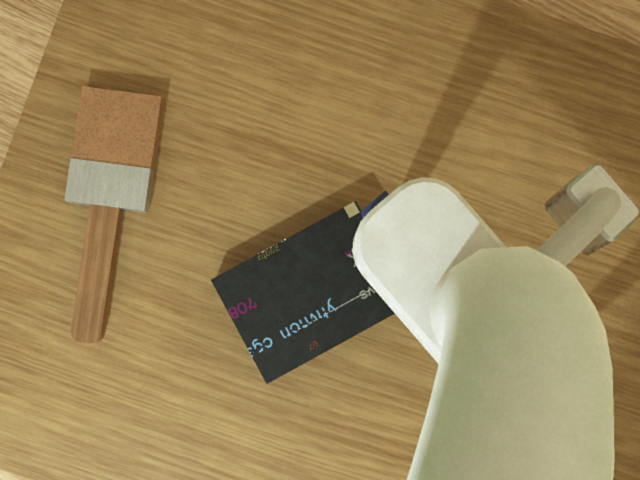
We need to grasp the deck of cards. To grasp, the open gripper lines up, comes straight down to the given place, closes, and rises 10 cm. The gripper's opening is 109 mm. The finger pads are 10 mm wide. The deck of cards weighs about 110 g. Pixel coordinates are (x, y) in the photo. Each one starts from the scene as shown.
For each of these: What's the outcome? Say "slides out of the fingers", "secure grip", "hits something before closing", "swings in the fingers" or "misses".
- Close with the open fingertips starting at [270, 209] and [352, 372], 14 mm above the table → secure grip
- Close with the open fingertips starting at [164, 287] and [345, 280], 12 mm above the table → hits something before closing
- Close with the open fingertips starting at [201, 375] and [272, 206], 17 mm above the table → slides out of the fingers
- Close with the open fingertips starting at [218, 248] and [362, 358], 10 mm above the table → secure grip
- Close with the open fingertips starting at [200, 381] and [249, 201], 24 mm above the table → misses
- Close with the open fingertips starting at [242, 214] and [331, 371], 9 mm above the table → secure grip
